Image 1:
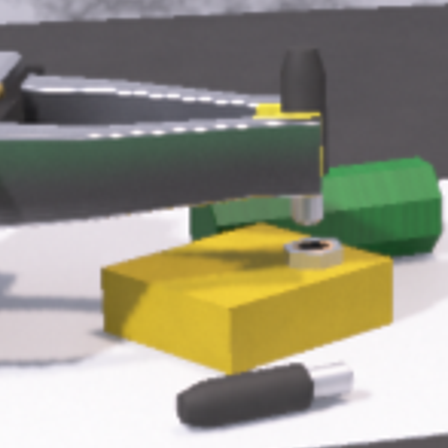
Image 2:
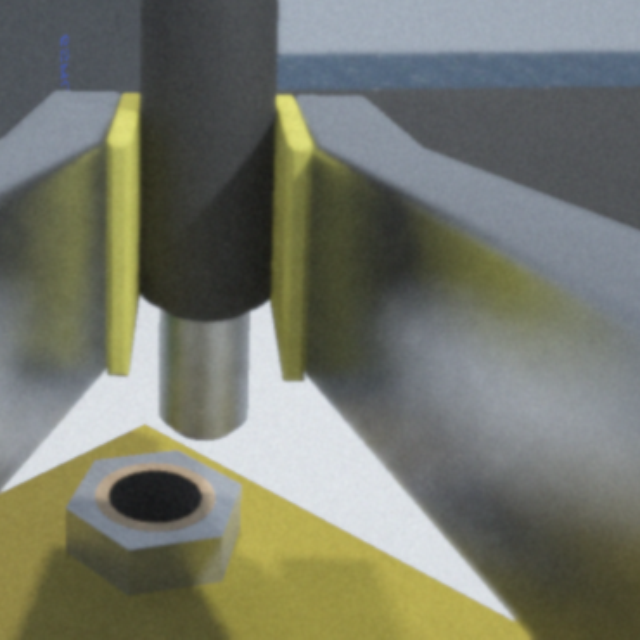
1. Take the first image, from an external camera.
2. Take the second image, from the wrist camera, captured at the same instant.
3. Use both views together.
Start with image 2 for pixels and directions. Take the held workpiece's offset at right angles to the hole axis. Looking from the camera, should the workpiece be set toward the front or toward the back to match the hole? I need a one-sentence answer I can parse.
It should be set toward the back.
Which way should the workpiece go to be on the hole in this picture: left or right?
left
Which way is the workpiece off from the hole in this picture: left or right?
right
